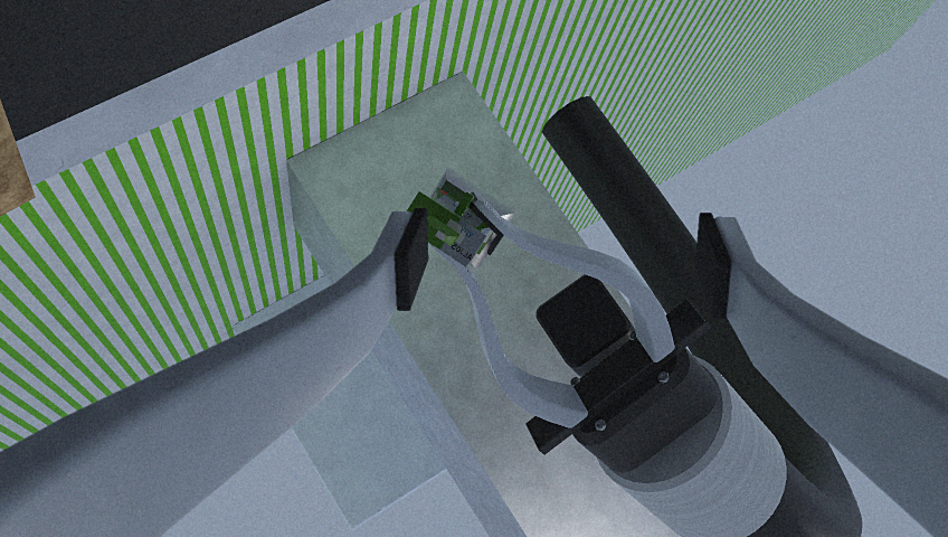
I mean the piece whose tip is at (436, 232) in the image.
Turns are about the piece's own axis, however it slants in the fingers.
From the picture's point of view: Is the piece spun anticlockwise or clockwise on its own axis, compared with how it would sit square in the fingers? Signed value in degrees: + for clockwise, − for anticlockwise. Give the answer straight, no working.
-17
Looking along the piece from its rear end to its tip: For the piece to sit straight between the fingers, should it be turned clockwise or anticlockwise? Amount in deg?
Anticlockwise, 17 degrees
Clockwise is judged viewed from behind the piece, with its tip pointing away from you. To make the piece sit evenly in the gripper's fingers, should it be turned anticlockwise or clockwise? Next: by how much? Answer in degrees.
Anticlockwise, 17 degrees
